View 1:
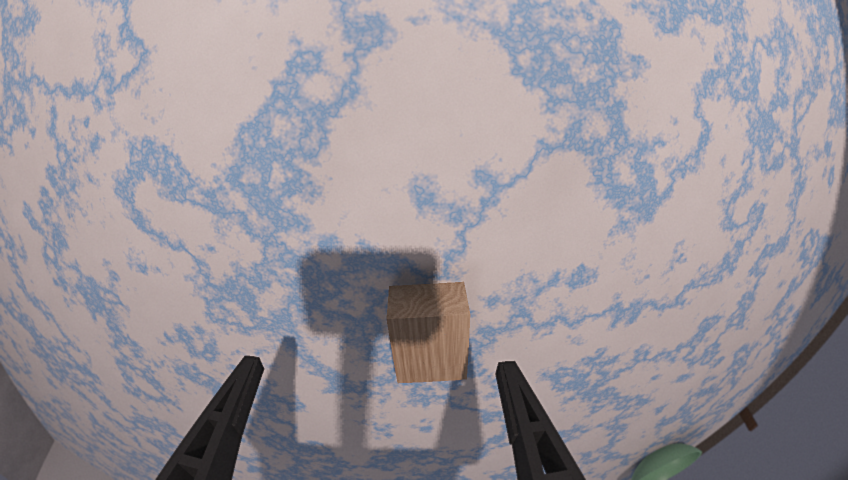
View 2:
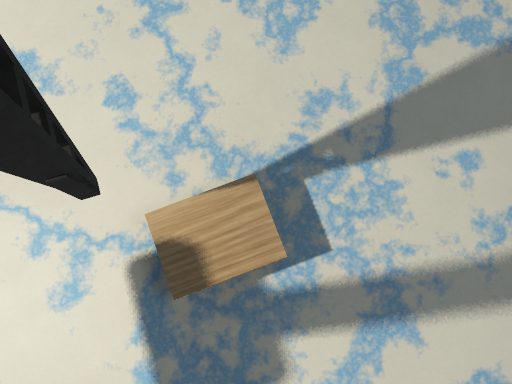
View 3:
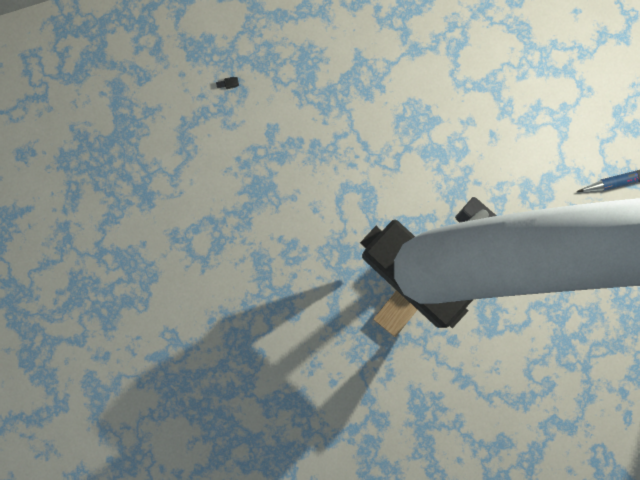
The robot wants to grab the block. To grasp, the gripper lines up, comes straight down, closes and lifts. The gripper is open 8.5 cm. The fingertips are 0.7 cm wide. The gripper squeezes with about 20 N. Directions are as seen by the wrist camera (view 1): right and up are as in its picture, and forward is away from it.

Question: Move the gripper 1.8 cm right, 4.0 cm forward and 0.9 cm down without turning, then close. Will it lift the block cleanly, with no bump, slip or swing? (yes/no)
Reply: no

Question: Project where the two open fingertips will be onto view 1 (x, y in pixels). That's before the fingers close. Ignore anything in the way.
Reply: [334, 357] and [515, 355]
